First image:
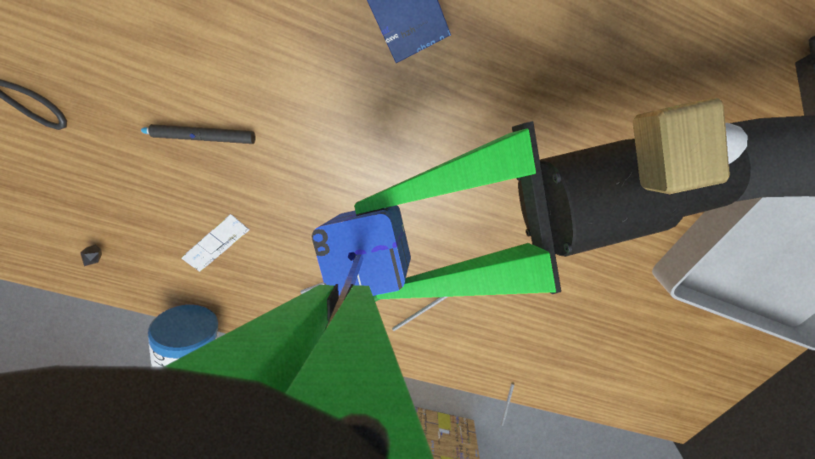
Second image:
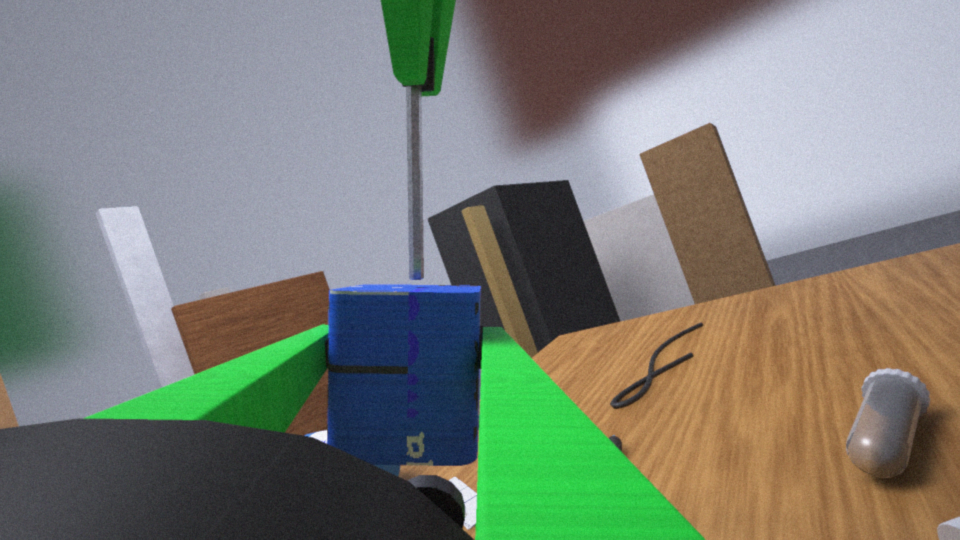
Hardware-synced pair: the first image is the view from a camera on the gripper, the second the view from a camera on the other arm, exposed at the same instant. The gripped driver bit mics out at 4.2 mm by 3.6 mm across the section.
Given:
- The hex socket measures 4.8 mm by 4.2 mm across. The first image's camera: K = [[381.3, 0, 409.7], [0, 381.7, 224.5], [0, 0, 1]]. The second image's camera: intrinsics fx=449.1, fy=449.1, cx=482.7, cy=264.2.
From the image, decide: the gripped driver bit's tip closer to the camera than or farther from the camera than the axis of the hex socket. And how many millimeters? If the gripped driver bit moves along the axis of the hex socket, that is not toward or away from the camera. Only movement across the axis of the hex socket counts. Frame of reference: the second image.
closer, 3.5 mm
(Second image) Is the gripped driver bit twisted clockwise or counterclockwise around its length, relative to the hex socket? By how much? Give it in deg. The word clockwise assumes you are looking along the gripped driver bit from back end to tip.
Unclear from this view: somewhere between 38° clockwise and 10° clockwise. A closer look or another angle would help.
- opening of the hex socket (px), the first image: [352, 256]
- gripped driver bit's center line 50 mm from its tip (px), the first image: [345, 295]
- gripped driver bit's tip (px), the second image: [416, 279]
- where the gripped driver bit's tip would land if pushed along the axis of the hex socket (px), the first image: [360, 256]
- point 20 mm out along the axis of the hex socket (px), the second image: [422, 218]
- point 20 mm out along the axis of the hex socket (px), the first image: [341, 268]
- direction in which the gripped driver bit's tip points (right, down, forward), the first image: [-0.04, -0.17, 0.99]
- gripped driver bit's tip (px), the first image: [359, 258]
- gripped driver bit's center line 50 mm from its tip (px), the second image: [413, 96]
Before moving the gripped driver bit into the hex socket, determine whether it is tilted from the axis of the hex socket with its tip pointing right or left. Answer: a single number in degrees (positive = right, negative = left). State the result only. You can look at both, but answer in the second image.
+1
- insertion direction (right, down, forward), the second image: [-0.01, 1.00, 0.00]
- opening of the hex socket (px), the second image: [421, 287]
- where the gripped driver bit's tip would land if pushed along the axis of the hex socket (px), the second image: [416, 288]
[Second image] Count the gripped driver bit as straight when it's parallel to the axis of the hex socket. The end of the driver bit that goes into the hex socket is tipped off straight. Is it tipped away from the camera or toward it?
away
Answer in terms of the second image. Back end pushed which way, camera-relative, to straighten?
Away from the camera.
